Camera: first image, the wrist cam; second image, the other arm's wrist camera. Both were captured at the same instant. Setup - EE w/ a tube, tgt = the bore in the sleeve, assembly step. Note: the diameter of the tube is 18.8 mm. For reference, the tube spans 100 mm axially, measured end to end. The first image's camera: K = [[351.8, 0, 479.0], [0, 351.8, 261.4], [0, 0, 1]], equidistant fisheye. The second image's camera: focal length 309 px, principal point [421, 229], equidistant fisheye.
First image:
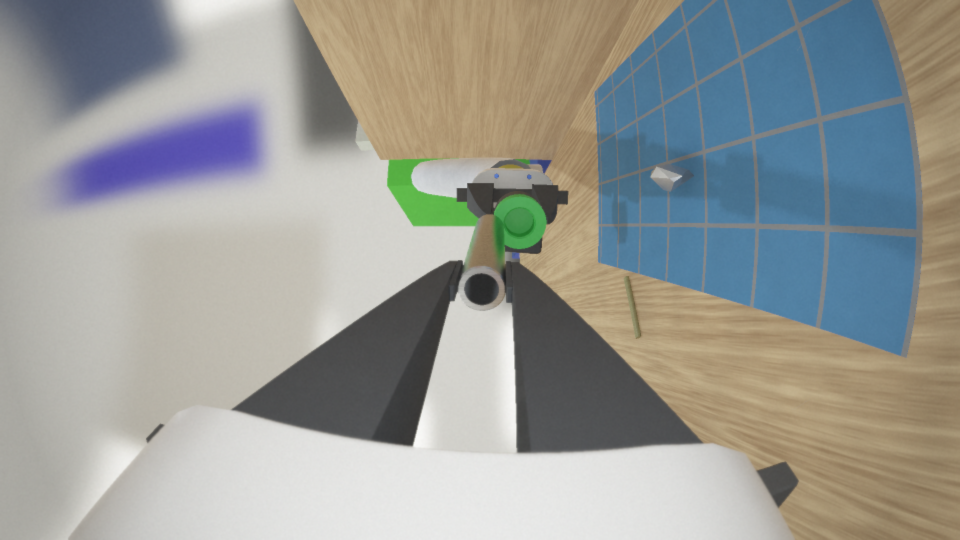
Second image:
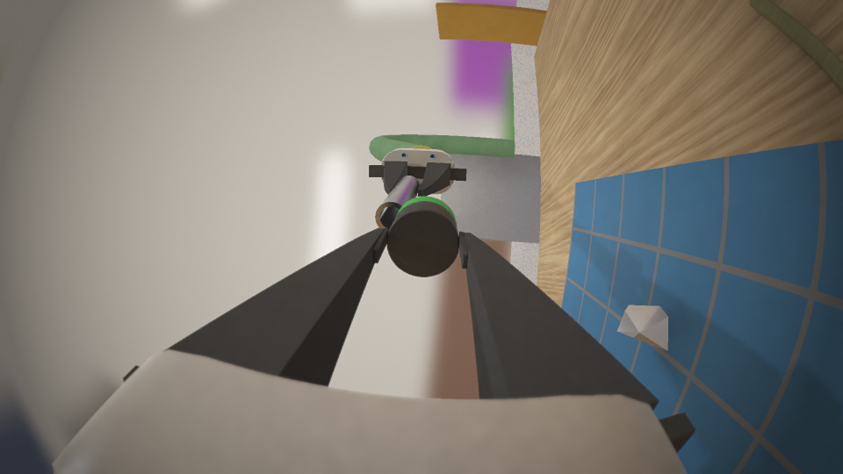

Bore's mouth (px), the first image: [519, 223]
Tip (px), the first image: [489, 228]
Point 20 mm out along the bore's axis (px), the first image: [521, 230]
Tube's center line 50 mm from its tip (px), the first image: [486, 250]
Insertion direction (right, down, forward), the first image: [0.06, -0.32, 0.94]
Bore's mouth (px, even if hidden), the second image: [425, 226]
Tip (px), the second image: [391, 217]
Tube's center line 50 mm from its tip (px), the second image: [402, 198]
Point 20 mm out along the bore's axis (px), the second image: [427, 216]
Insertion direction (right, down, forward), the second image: [-0.06, 0.32, -0.95]
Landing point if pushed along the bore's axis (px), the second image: [391, 218]
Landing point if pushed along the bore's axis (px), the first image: [489, 228]

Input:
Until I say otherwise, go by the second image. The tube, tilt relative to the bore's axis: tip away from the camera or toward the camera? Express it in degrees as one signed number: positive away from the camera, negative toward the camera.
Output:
0

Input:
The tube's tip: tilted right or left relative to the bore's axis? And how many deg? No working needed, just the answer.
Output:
0 degrees
